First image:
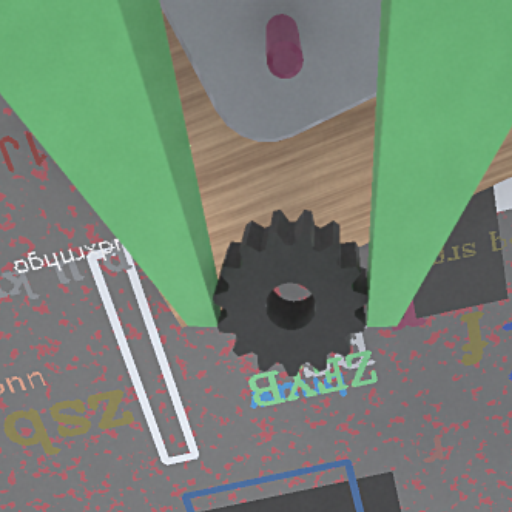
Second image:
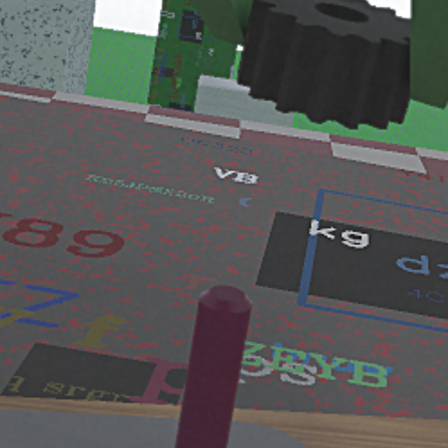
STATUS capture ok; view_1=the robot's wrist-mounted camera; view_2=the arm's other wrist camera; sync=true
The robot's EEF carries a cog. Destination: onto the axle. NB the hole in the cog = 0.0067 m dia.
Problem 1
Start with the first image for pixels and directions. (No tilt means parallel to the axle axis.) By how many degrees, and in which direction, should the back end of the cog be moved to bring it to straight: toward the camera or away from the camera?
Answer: 4°, away from the camera

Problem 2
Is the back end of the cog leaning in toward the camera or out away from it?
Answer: toward

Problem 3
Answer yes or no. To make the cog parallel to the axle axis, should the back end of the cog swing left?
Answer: No

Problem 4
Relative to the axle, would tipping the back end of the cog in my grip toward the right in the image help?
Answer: Yes

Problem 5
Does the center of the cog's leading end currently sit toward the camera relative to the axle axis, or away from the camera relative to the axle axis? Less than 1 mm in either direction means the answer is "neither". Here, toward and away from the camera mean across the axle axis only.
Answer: Away

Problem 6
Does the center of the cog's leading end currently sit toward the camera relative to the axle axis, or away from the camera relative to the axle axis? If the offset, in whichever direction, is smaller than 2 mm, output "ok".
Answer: Away

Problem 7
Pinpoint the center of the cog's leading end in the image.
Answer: (294, 279)

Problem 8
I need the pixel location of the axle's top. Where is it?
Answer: (285, 61)

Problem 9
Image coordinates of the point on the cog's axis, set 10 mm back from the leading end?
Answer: (290, 305)

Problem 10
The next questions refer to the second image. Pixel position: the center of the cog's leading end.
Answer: (321, 94)

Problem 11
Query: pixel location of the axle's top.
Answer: (227, 293)

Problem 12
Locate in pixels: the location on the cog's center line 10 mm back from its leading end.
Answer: (341, 15)

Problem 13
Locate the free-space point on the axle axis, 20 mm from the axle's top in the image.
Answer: (260, 100)

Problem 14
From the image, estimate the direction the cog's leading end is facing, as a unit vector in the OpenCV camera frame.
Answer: [-0.25, 0.92, 0.32]

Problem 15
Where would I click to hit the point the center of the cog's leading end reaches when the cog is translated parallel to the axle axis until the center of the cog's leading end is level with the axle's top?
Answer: (299, 213)

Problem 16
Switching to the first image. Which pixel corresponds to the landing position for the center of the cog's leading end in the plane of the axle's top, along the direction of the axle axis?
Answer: (290, 239)

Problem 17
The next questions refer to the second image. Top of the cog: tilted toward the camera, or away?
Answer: Toward

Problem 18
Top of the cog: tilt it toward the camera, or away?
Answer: Away
